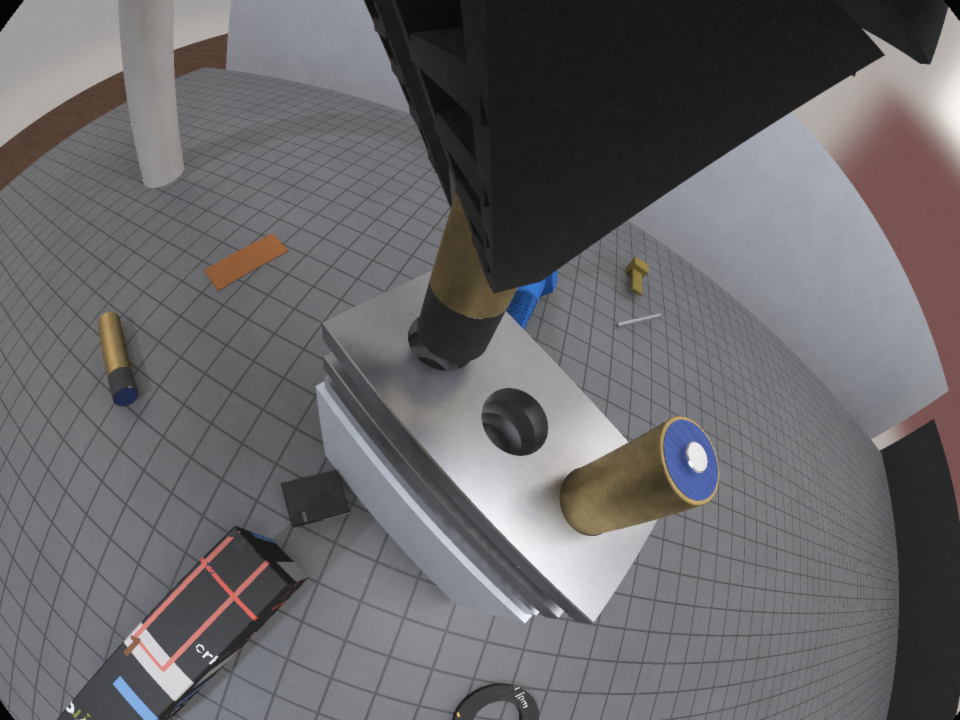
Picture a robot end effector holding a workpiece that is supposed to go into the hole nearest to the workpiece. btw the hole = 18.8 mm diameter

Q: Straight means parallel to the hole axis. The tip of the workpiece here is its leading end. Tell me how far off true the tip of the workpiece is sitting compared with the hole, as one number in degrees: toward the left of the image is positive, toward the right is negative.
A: -3°

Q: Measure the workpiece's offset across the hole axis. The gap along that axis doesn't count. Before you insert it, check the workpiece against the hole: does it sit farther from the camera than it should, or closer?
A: Closer

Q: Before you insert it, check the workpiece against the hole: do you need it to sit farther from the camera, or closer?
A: Farther

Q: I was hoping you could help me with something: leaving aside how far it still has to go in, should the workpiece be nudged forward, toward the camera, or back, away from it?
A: back

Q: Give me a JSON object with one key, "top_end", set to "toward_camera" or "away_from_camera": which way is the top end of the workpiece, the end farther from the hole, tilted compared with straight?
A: {"top_end": "away_from_camera"}

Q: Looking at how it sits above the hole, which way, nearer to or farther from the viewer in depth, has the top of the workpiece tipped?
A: Away from the viewer

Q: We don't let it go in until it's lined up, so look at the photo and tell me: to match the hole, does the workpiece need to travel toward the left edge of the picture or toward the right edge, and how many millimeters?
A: Toward the left edge, 2 mm

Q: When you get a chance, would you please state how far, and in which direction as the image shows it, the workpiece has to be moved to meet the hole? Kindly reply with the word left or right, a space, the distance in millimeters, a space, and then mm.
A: left 2 mm

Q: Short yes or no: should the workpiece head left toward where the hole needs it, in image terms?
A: Yes
